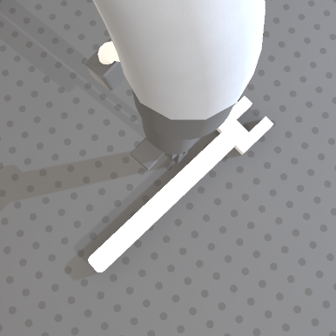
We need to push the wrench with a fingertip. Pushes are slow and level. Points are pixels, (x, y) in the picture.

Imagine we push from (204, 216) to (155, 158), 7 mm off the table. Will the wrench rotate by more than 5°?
Yes.
